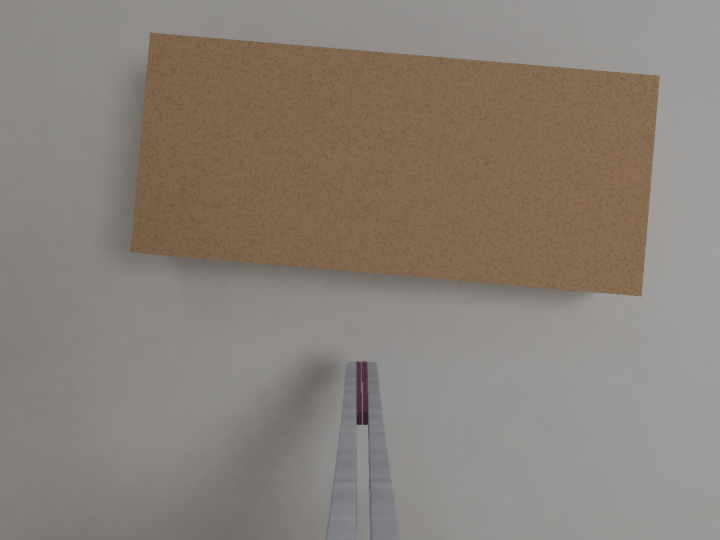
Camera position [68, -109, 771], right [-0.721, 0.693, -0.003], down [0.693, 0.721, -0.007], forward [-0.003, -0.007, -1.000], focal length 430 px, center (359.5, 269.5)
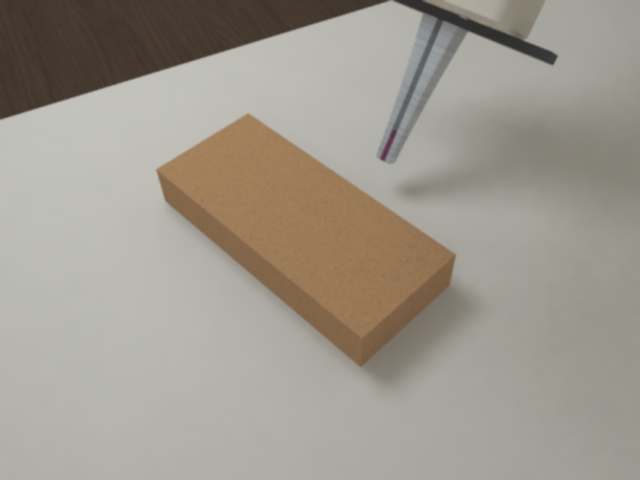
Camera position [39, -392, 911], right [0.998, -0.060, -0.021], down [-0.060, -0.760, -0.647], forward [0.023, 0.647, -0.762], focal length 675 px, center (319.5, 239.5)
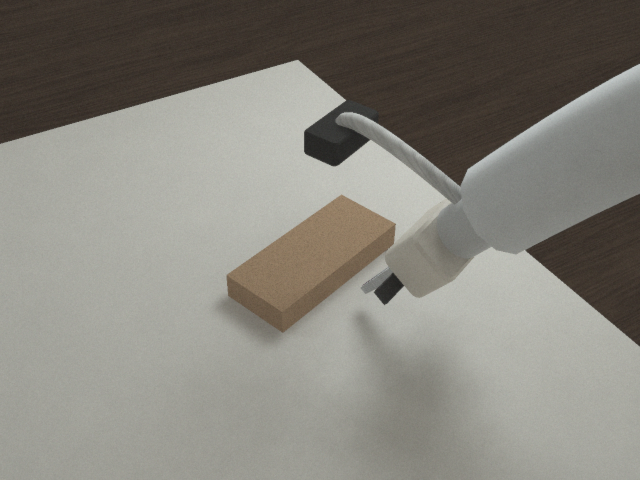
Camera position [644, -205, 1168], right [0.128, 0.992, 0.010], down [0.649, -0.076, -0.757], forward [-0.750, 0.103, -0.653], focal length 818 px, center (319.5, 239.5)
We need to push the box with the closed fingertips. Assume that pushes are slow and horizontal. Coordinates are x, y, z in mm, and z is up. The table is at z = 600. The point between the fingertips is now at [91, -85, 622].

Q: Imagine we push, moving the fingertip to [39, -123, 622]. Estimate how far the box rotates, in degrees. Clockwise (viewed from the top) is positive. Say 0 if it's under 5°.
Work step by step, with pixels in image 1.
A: The push goes from [361, 368] to [393, 183].
In image 1, it goes mostly up.
The center of mass is at [392, 173]. Projected to the push's height, it's at [393, 168].
The push's line passes through the center of mass.
Pushing up, through the center of mass, slides it with almost no turn.
Answer: 0
